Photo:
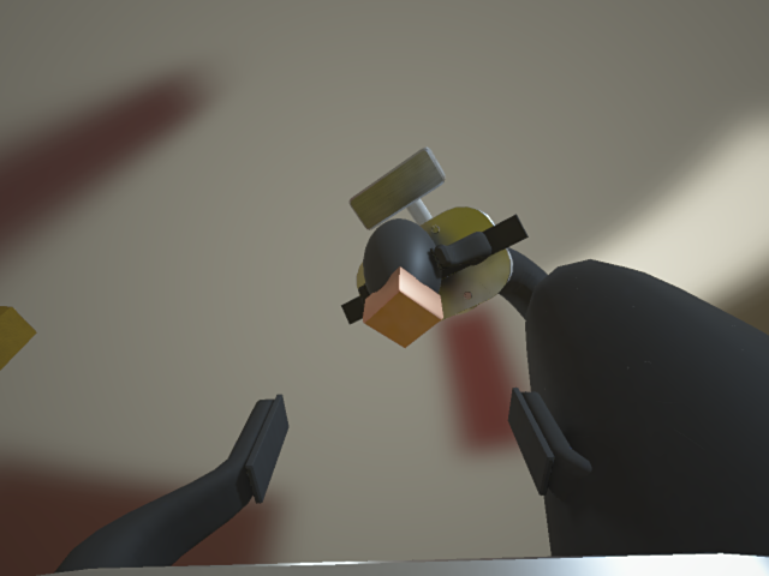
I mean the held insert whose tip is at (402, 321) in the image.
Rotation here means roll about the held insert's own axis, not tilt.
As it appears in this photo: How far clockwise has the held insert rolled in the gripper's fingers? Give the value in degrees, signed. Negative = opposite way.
-17
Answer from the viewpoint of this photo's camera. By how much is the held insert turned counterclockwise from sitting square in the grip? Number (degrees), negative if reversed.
17
